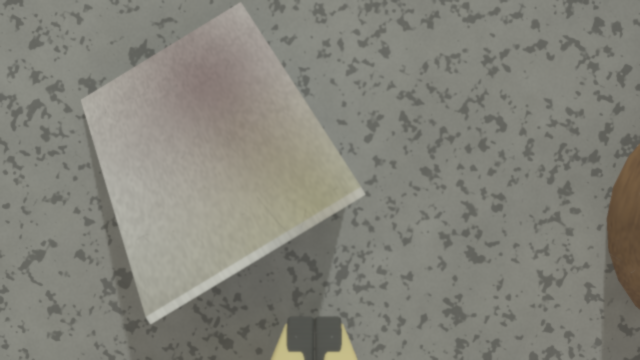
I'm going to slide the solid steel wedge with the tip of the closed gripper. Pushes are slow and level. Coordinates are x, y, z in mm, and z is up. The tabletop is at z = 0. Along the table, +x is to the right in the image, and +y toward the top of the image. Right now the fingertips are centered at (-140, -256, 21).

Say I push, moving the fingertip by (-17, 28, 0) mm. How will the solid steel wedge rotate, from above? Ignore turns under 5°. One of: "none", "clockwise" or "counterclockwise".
none
